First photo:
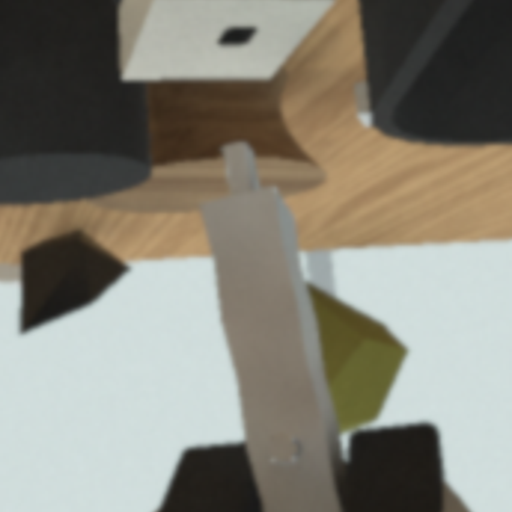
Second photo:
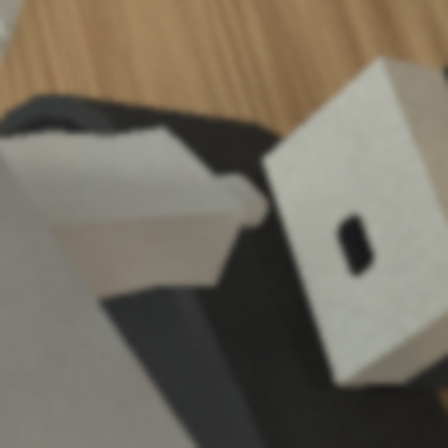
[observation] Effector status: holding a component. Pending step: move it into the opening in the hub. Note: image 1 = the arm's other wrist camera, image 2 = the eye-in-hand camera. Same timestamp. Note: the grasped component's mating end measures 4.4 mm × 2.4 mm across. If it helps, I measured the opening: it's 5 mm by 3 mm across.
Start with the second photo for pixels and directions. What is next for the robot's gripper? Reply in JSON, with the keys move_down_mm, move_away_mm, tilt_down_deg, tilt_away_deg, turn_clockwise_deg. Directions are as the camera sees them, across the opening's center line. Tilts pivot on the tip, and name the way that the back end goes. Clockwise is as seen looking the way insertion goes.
{"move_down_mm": 2.9, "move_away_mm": -2.1, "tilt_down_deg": -8, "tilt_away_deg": 1, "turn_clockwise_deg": 25}
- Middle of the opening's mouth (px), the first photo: (237, 36)
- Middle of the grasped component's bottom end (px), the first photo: (237, 150)
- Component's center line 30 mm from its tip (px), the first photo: (300, 459)
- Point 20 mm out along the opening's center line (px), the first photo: (254, 242)
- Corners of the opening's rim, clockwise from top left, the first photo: (227, 26), (259, 27), (246, 45), (215, 45)
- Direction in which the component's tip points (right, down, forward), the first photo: [-0.22, -0.96, 0.16]
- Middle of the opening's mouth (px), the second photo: (355, 245)
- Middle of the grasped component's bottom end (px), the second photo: (249, 199)
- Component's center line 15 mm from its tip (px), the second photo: (95, 212)
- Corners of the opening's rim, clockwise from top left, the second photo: (334, 228), (357, 210), (376, 262), (352, 280)
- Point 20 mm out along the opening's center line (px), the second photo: (165, 230)
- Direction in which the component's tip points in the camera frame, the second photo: [0.83, 0.04, 0.55]
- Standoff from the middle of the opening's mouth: 10.3 mm
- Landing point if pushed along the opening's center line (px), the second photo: (340, 208)
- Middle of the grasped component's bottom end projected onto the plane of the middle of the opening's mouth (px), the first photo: (229, 49)
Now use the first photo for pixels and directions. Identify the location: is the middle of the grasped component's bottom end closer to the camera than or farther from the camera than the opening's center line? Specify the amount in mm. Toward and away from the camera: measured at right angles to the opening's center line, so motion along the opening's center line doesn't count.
Farther, 3.5 mm
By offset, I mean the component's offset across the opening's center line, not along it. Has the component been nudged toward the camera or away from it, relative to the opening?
Away from it
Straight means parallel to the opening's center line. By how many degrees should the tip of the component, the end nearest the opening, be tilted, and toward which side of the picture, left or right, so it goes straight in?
5.3° to the right
